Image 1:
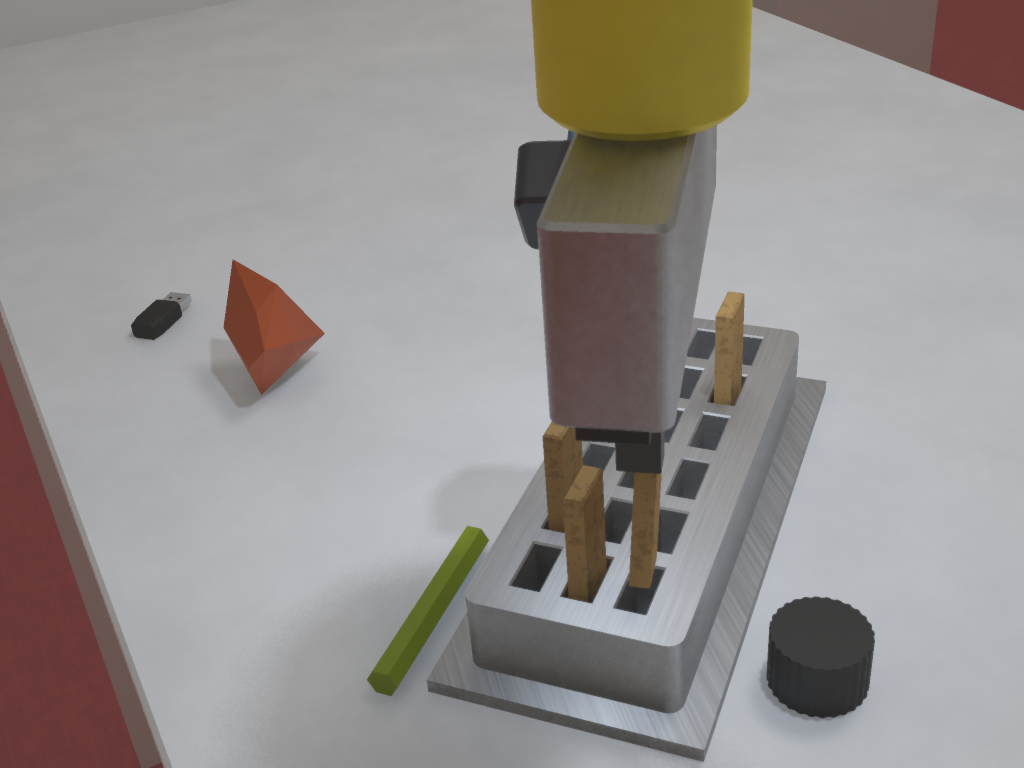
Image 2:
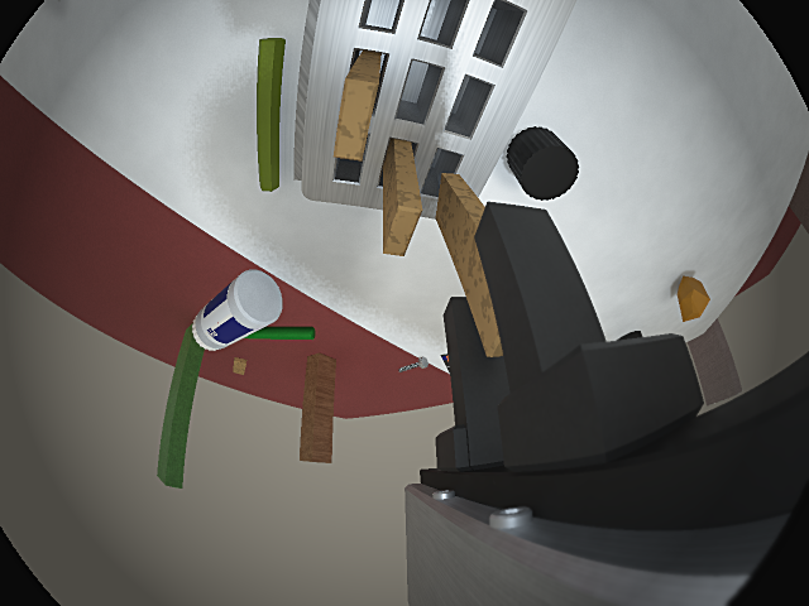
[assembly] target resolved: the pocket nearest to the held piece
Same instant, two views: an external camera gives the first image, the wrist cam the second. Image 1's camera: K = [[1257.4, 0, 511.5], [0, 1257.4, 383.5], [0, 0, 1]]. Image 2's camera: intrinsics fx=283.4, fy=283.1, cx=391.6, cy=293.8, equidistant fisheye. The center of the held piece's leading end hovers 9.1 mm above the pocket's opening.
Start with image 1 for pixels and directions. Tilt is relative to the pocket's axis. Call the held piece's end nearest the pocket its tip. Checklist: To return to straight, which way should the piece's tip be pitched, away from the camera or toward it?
The tip should be pitched 12° away from the camera.
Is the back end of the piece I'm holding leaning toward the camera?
No.
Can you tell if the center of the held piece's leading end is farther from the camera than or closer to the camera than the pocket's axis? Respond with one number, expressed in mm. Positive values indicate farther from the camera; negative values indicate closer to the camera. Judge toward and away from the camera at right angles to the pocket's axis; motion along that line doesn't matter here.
-3.6
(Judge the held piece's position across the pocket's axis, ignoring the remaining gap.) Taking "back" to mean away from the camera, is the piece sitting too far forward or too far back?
too far forward
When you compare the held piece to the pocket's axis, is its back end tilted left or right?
Right
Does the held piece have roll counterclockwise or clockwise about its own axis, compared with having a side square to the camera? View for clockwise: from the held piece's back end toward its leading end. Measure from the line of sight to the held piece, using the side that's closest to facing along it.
Clockwise
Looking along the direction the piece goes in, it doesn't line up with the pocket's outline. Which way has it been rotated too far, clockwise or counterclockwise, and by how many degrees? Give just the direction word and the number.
counterclockwise 10
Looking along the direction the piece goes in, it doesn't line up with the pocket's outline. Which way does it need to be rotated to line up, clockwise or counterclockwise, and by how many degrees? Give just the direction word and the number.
clockwise 10
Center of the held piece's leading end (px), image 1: [642, 573]
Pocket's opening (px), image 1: [640, 587]
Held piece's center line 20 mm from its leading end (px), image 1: [645, 517]
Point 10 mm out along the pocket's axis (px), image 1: [639, 564]
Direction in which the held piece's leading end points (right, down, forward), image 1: [-0.01, 0.93, 0.36]
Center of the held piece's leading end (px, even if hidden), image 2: [446, 196]
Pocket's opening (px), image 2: [440, 175]
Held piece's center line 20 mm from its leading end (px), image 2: [460, 220]
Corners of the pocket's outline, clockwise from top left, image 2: [438, 149], [462, 155], [443, 199], [421, 194]
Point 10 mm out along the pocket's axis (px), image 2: [444, 189]
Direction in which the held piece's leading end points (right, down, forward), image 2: [-0.07, -0.68, 0.73]
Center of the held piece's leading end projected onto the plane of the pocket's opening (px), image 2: [442, 182]
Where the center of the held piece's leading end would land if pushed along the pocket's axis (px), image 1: [643, 595]
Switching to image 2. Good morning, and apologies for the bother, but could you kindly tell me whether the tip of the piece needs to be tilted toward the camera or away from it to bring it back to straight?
Toward
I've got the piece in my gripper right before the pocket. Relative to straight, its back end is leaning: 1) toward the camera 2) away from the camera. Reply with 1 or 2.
1
